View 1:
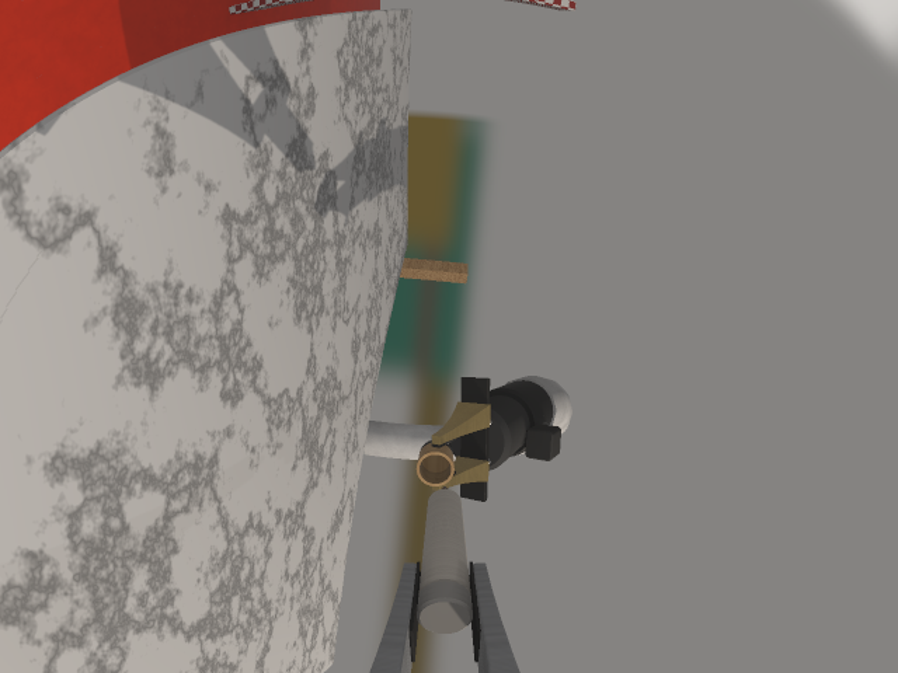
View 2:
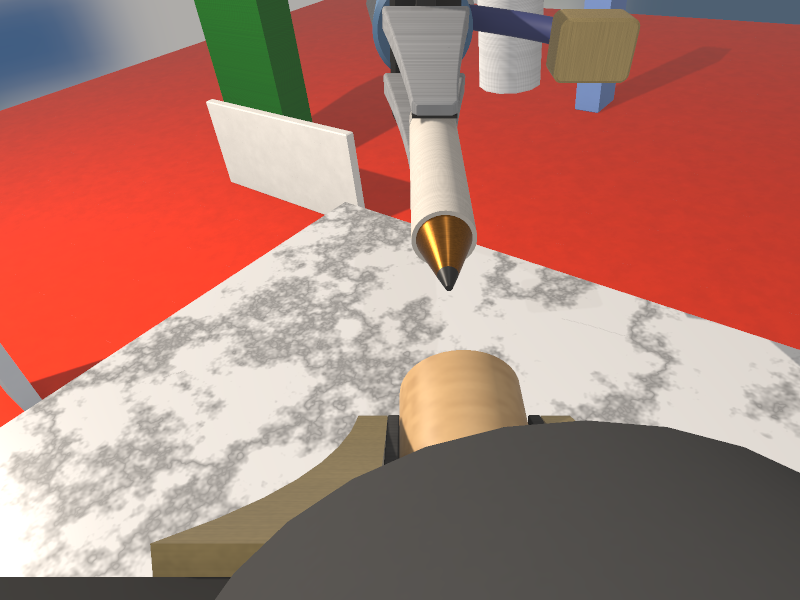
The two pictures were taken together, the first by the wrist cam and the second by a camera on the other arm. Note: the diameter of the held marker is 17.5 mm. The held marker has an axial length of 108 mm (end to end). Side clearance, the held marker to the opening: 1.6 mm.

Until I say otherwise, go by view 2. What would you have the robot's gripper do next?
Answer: Move the held marker 6.2 mm away from the camera. Then push it straight in.
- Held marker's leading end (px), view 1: (444, 487)
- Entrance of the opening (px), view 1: (435, 469)
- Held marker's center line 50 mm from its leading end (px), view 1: (444, 531)
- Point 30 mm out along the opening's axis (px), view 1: (434, 488)
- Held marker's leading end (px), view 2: (449, 288)
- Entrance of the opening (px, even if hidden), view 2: (459, 393)
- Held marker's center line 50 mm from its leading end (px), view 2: (439, 189)
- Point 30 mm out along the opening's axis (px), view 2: (450, 302)
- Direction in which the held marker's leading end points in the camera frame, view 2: [0.00, 0.62, -0.78]
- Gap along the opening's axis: 27.7 mm
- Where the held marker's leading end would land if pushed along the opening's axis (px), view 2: (457, 372)
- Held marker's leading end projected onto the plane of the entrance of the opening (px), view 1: (444, 470)
